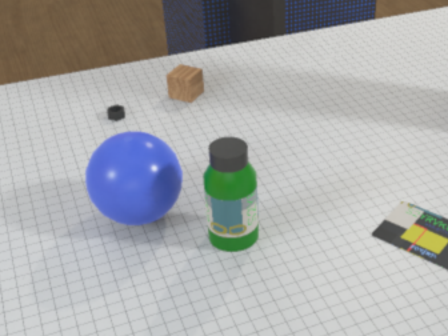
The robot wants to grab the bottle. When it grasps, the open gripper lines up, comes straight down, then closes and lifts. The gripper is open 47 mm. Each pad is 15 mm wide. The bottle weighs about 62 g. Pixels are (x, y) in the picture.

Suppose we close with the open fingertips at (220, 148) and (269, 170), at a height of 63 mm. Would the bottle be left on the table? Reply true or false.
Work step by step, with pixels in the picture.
Way in: clear.
The fingers overlap it by 20 mm from their tips.
They meet a corner or a slope.
That's too steep for friction to hold.
Answer: true
